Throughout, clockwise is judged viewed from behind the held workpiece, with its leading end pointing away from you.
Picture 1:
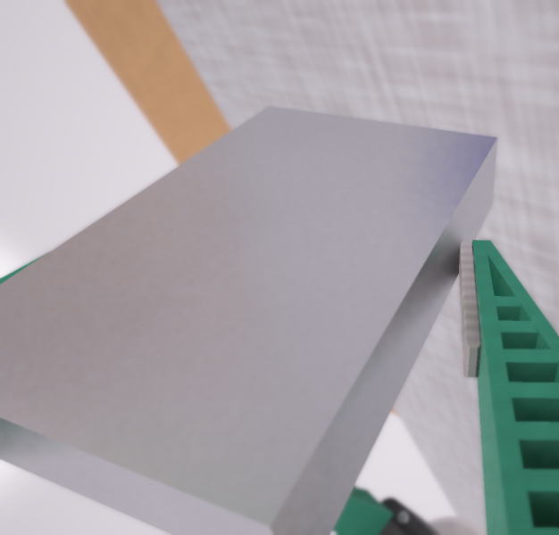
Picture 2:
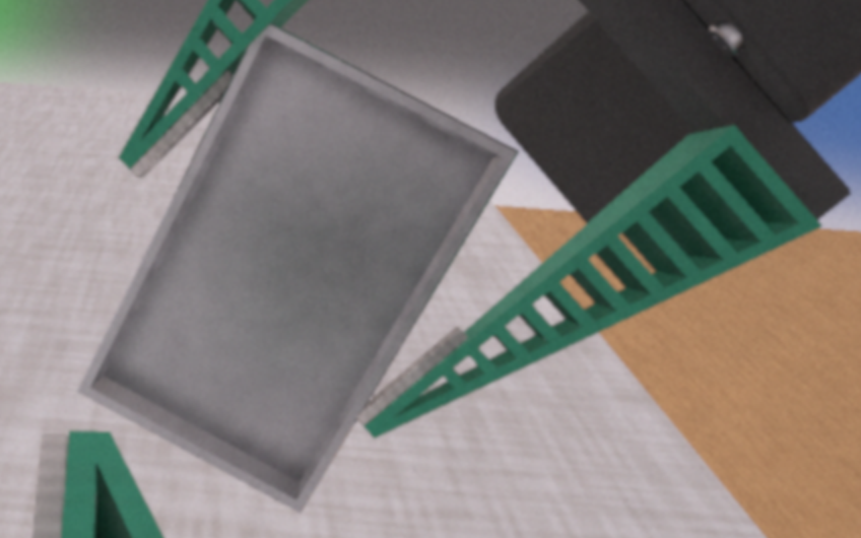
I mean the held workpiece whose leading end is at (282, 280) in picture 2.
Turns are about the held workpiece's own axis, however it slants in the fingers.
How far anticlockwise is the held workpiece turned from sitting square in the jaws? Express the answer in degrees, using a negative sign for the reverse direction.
-19
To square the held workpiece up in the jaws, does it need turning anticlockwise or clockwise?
anticlockwise
